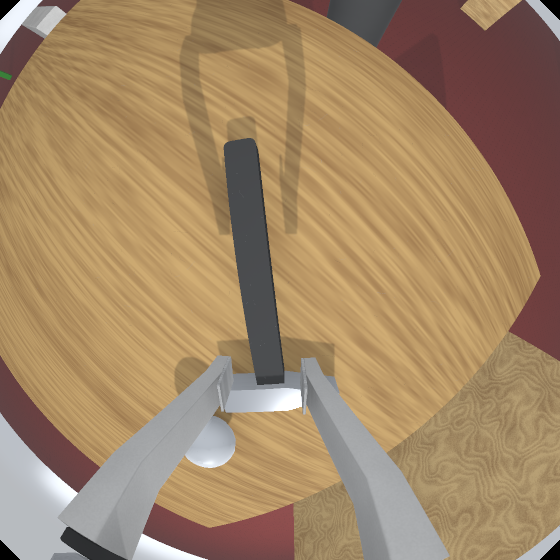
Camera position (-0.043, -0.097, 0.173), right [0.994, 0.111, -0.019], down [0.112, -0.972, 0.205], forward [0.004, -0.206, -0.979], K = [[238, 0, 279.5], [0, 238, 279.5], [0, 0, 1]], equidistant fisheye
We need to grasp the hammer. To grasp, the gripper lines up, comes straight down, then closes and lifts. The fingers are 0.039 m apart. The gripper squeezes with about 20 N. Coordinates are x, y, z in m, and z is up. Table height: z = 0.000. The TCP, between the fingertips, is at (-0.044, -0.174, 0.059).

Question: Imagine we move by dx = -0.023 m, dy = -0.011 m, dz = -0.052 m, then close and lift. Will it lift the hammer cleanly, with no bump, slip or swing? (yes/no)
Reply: no
